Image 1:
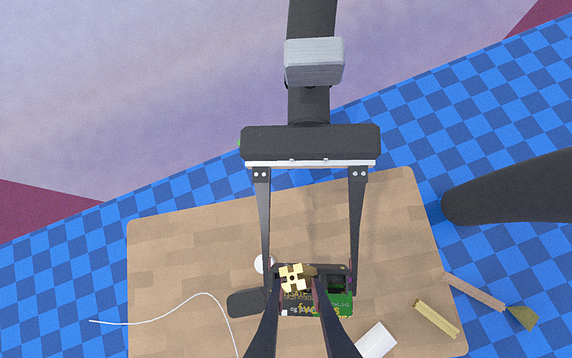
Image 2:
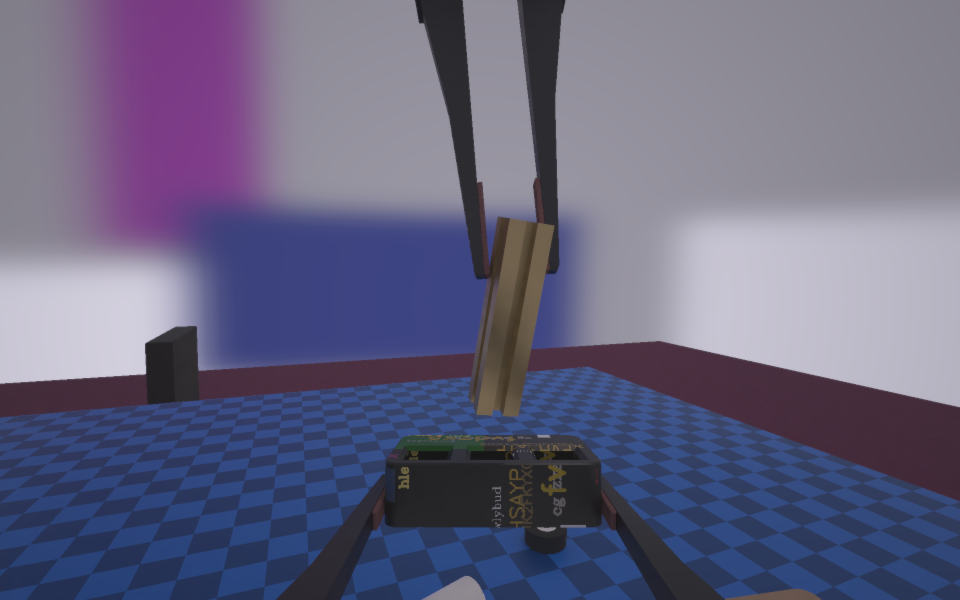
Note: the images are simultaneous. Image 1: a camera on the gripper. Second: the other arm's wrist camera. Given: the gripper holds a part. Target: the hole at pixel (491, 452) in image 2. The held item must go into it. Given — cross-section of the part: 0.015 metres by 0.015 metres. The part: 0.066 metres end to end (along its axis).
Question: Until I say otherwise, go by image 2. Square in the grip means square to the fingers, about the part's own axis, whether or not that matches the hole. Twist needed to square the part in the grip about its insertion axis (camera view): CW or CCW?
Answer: CW

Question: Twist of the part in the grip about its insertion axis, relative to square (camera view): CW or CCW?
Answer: CCW

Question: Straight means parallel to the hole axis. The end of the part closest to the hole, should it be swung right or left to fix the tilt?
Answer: It should be swung right.

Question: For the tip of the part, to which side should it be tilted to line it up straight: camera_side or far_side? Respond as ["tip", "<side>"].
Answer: ["tip", "camera_side"]

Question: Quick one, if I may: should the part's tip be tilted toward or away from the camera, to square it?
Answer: Toward

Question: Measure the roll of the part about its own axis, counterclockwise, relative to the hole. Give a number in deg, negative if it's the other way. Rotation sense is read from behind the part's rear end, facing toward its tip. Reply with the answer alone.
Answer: 14

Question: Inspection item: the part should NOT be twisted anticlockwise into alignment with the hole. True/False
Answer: True

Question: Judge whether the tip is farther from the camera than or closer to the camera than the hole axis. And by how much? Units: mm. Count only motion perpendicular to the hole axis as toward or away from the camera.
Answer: Closer, 9.7 mm

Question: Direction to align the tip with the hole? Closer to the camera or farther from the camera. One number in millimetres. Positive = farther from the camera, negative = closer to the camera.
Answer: 9.7

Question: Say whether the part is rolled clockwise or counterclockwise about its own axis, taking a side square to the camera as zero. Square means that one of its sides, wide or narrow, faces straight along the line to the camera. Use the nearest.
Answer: Counterclockwise

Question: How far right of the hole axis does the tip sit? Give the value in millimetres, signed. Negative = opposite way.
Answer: 0.3

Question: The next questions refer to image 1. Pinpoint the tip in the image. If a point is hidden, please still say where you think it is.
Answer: (309, 278)

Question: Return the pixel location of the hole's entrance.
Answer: (309, 284)

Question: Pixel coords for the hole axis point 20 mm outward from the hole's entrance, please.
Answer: (309, 291)

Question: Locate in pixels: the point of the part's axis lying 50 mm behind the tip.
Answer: (297, 278)

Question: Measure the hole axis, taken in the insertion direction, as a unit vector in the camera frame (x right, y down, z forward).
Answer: [0.09, 0.11, 0.99]

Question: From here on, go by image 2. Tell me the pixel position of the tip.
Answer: (492, 406)

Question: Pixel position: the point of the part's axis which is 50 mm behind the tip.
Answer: (516, 268)

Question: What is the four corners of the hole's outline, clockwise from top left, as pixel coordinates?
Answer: (470, 446), (511, 446), (514, 458), (469, 458)

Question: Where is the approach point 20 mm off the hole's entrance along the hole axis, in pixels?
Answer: (491, 398)

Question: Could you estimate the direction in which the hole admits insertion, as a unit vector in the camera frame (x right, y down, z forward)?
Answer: [0.00, 1.00, -0.07]

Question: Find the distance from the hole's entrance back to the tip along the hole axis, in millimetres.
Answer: 18.8 mm

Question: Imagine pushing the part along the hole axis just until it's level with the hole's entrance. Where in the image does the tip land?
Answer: (492, 459)

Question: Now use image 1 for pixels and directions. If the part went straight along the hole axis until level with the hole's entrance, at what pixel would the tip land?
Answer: (309, 273)
